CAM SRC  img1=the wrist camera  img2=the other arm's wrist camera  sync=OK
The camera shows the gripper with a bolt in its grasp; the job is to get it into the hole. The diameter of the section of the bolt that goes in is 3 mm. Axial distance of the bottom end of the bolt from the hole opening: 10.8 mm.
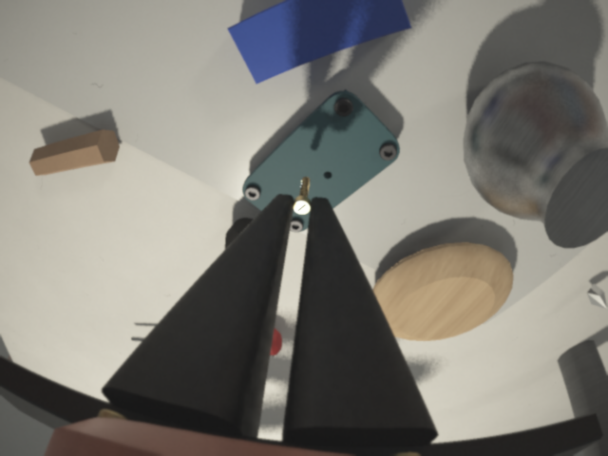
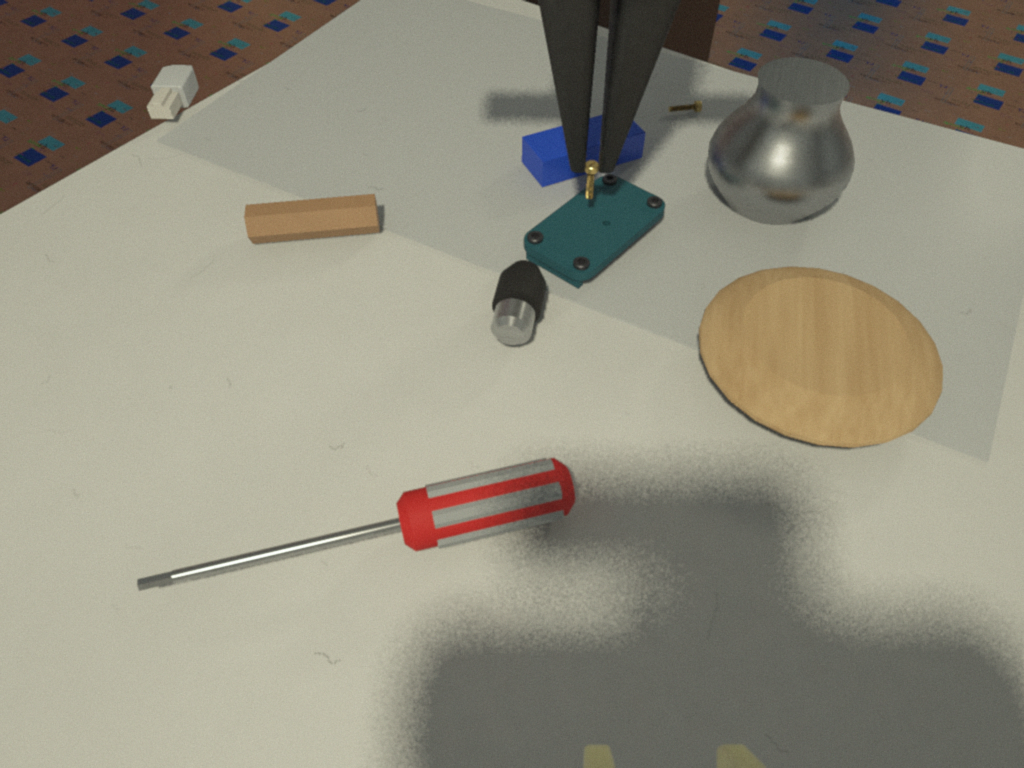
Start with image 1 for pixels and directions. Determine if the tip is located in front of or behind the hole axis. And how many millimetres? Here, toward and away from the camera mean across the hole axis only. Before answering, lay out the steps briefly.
Image 1: tip at (306, 179), hole at (327, 175)
Image 2: tip at (589, 197), hole at (606, 223)
Let g be the gap along the axis, d the offset away from image 1's camera, and s the offset to the right in image 1
s ≈ -8.1 mm
In image 1 it looks 1.9 mm out along the axis: 0.51 g + 0.86 d + 0.05 s = 1.9
In image 2 it looks 10.0 mm out along the axis: 0.78 g - 0.63 d + 0.08 s = 10.0
Solving: g = 10.7 mm, d = -3.7 mm
So: In front, 3.7 mm

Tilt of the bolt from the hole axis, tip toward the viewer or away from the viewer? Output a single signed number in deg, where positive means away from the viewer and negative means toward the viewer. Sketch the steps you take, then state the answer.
If it were straight, the bolt would be seen about 32° from end-on
It's seen about 33° from end-on
Its rear end leans 33 - 32 = 1° away from the viewer, so its tip points toward the viewer
So: -1

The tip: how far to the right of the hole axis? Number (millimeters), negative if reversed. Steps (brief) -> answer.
Tip at (306, 179), hole at (327, 175)
Gap along the axis ≈ 10.8 mm
Pushed straight in, it lands at (308, 165)
Its miss has a component of 20.4 px to the left
Scale that way ≈ 2.53 px/mm
Offset = 20.4 / 2.53 = 8.1 mm
So: -8.1
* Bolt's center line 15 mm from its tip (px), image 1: (302, 204)
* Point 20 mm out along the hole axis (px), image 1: (326, 204)
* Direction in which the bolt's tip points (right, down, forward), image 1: [0.09, -0.66, 0.74]
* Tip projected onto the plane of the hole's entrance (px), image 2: (587, 217)

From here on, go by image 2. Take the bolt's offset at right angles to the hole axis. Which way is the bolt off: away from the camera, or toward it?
away

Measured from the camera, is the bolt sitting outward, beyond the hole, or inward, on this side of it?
Outward
